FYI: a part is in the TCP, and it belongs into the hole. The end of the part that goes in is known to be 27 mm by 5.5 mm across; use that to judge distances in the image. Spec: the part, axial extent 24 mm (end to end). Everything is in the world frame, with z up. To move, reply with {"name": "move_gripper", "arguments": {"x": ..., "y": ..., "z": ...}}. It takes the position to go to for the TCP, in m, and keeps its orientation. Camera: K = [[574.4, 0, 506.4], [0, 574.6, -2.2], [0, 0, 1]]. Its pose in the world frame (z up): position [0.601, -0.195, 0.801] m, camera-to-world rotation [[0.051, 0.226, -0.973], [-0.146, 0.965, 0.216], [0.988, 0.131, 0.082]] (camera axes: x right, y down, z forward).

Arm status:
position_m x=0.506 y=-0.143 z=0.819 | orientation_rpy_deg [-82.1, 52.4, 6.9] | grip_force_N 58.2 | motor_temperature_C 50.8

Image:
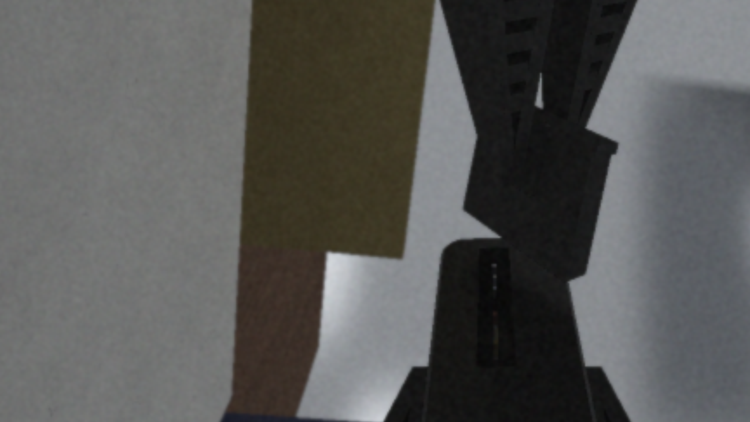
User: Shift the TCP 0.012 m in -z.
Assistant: {"name": "move_gripper", "arguments": {"x": 0.506, "y": -0.143, "z": 0.807}}

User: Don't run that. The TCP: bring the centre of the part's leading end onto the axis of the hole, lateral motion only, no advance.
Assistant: {"name": "move_gripper", "arguments": {"x": 0.513, "y": -0.142, "z": 0.814}}
